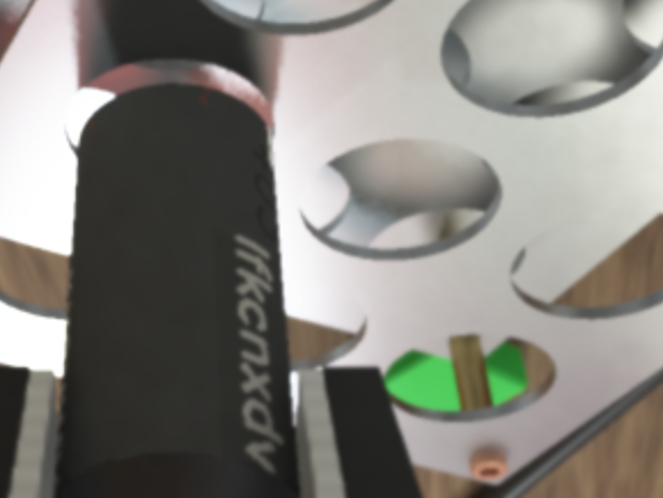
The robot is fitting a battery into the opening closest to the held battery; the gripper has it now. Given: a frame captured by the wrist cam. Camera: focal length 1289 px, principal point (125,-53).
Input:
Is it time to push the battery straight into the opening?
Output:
Yes. It's lined up and straight, so guide it straight in.
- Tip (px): (174,146)
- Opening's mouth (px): (169,131)
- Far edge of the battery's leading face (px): (174,205)
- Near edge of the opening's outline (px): (168,59)
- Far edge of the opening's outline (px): (170,196)
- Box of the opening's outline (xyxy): [64, 59, 274, 196]
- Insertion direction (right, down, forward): [0.02, -0.67, 0.74]
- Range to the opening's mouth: 14.1 cm
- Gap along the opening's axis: 2 mm
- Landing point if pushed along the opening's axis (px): (174,132)
